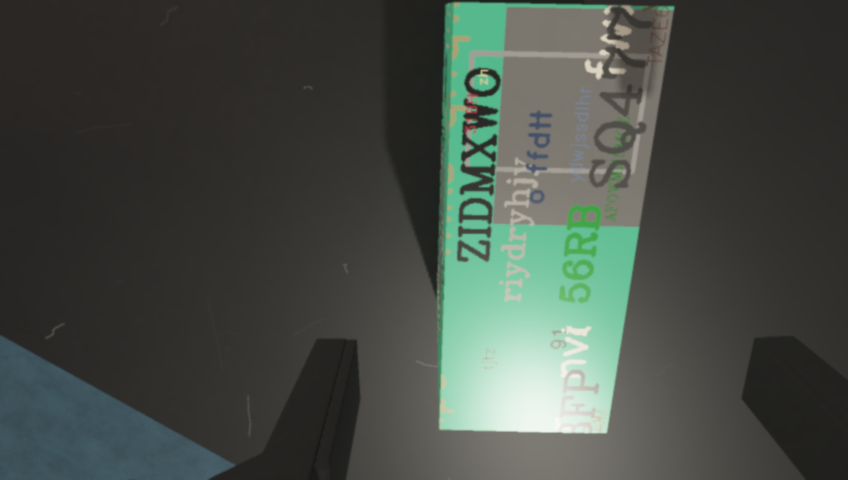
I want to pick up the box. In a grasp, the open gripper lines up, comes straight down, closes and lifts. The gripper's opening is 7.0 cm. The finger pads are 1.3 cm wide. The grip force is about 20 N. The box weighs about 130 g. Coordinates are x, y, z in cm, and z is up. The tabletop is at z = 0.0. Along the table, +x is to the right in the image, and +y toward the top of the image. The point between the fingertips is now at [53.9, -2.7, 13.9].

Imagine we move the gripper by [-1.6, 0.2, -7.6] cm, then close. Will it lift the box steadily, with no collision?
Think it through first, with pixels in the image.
Open fingertips: [335, 218] and [569, 217]
Their height above the table: 6.3 cm
Way in: a finger hits the box at [590, 222].
Answer: No.
